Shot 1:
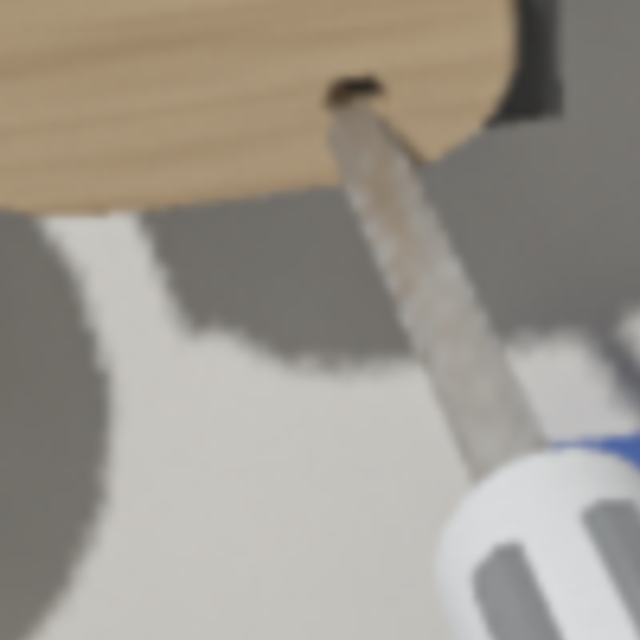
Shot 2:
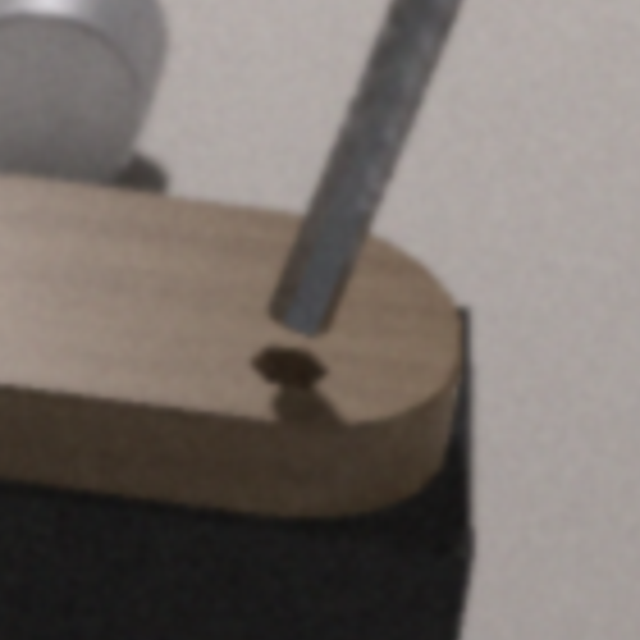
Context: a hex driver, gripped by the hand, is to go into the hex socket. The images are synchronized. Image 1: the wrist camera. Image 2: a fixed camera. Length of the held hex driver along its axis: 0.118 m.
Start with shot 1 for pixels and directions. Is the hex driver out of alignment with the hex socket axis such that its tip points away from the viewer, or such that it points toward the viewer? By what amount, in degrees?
away, 18°
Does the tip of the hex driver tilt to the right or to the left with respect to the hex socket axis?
left
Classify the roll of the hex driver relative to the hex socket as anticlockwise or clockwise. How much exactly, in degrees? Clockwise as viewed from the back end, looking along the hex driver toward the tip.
Can't tell exactly from this view: probably between 14° clockwise and 16° anticlockwise. A closer look or another angle would help.
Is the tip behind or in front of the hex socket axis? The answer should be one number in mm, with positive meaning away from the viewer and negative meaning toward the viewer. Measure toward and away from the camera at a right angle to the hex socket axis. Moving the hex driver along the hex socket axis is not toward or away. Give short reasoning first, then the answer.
Shot 1: tip at (356, 130), hex socket at (358, 103)
Shot 2: tip at (295, 325), hex socket at (289, 366)
Let g be the gap along the axis, d the offset away from shot 1's camera, and s the offset to the right in shot 1
s ≈ 0.0 mm
In shot 1 it looks 2.0 mm out along the axis: 0.59 g + 0.81 d = 2.0
In shot 2 it looks 3.0 mm out along the axis: 0.84 g - 0.53 d - 0.08 s = 3.0
Solving: g = 3.5 mm, d = -0.1 mm
=> -0.1
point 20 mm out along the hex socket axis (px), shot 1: (348, 275)
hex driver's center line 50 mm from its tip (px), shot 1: (489, 416)
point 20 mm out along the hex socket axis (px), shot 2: (329, 124)
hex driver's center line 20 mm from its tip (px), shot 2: (399, 67)
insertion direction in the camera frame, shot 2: [-0.06, 0.87, 0.50]
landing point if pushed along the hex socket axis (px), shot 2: (289, 365)
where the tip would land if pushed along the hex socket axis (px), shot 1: (358, 102)
